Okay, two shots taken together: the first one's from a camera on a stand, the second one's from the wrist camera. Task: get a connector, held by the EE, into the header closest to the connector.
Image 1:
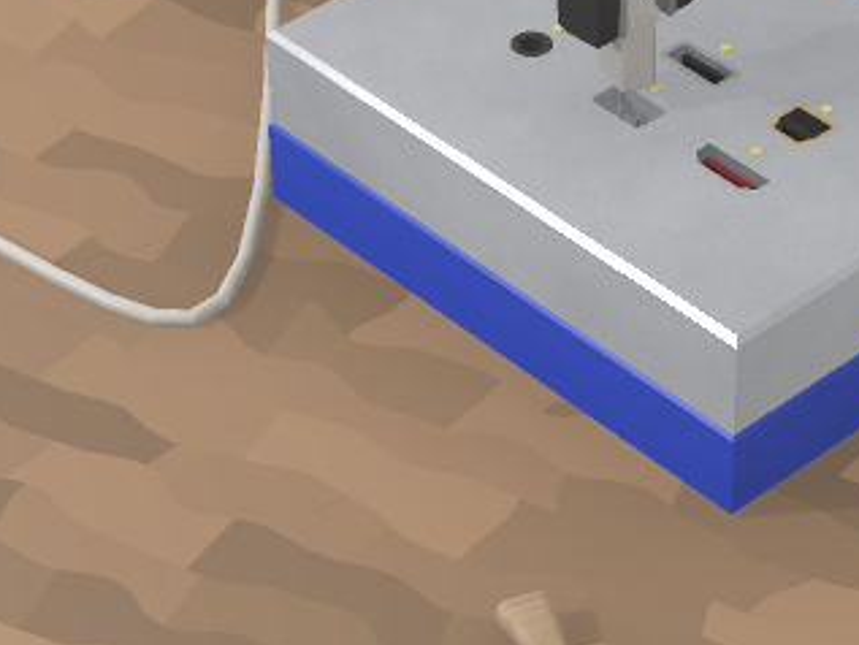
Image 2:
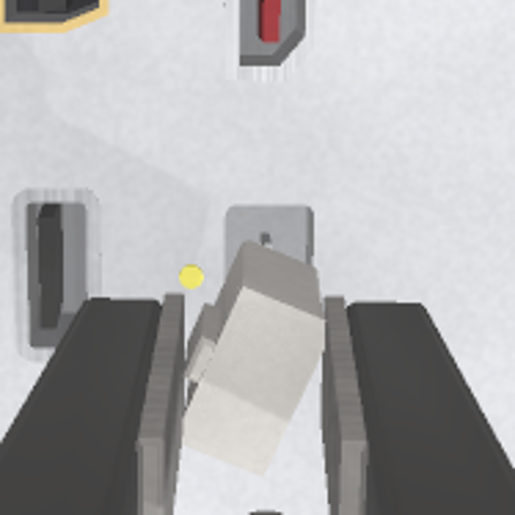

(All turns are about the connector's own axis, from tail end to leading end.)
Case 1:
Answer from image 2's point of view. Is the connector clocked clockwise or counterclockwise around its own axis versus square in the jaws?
Clockwise

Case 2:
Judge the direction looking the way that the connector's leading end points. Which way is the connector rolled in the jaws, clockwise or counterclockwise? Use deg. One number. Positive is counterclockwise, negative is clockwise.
-23
